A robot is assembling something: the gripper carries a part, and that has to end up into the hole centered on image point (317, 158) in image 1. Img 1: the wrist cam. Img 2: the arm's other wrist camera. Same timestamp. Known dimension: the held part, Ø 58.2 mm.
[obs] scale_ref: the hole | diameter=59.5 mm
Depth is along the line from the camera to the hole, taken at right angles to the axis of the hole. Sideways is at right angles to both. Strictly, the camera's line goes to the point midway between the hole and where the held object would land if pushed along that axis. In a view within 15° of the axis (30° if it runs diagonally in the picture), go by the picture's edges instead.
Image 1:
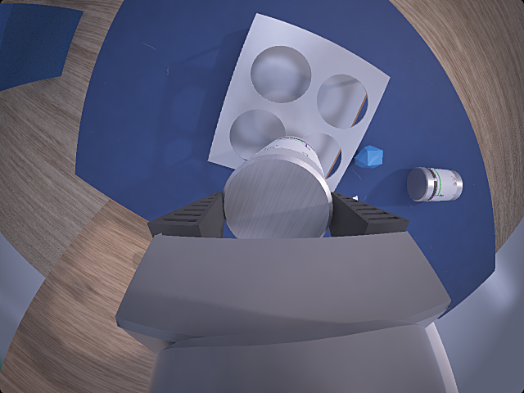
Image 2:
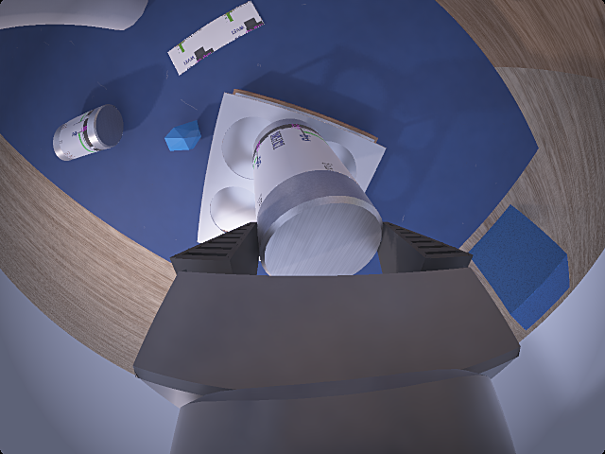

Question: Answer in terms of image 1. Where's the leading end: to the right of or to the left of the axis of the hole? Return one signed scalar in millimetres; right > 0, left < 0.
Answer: -28.7
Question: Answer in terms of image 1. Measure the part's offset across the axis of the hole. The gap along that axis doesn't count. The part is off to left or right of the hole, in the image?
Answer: Left
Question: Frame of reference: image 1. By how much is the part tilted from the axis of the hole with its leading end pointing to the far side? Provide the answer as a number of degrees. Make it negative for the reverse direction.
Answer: +14
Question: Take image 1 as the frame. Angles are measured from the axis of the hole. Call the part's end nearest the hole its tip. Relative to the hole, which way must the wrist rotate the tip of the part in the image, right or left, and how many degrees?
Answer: Left, 5 degrees
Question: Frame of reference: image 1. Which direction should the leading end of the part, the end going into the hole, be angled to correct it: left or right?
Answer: left
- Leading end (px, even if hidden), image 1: x=290, y=164
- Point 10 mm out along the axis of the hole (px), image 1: x=319, y=162
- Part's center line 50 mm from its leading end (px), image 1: x=285, y=178
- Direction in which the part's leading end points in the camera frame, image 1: [0.20, -0.36, 0.91]
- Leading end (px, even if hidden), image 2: x=288, y=151
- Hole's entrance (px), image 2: x=252, y=149
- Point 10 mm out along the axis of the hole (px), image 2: x=250, y=151
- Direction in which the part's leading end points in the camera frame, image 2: [-0.20, -0.65, 0.73]
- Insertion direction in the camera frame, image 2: [0.00, -0.53, 0.85]
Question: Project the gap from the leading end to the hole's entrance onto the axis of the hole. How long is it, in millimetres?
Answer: Can't tell exactly at this size: roughly 11 to 35 mm. A closer look would settle it.
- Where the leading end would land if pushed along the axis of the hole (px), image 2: x=289, y=147
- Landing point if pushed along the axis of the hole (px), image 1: x=288, y=158
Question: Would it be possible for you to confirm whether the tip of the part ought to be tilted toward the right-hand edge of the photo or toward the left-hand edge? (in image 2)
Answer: It ought to be tilted toward the right-hand edge.
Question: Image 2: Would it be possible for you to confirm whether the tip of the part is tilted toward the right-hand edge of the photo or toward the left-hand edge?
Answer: It is tilted toward the left-hand edge.
